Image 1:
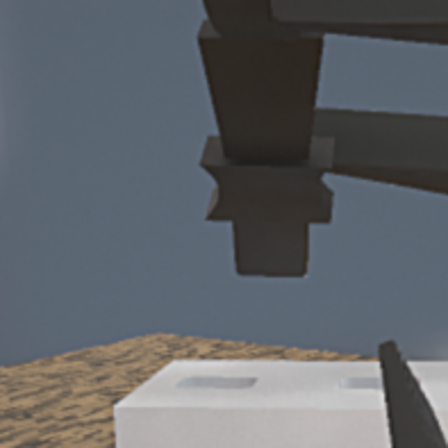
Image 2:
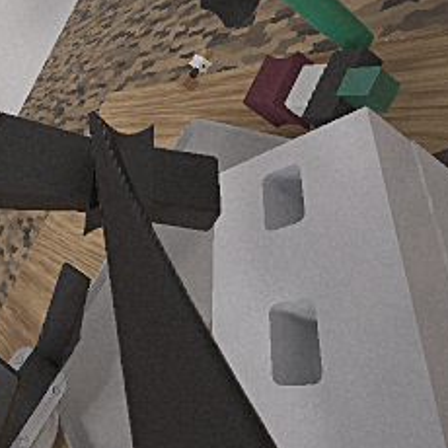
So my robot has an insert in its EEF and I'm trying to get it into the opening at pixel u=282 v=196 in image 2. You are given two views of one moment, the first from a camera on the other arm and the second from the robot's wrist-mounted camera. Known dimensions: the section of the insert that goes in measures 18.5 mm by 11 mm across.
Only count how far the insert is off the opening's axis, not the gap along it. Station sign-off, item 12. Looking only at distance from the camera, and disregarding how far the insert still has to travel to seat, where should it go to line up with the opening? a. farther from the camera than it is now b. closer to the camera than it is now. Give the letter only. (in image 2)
a
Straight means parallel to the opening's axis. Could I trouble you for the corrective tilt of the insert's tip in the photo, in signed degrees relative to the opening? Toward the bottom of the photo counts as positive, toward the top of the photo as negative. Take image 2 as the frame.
+24°
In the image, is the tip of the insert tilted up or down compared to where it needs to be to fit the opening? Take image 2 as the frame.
up
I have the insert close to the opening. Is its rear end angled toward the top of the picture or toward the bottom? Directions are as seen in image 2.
Bottom
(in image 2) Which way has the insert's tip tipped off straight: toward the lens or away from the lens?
Toward the lens, by 19°.
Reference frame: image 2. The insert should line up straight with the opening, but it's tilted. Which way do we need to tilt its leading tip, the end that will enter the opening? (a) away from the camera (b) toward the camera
a
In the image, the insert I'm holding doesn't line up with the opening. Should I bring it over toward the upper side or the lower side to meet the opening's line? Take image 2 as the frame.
upper
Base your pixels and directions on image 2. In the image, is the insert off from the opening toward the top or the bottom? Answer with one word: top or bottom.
bottom
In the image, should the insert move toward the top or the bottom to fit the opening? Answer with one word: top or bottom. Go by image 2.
top
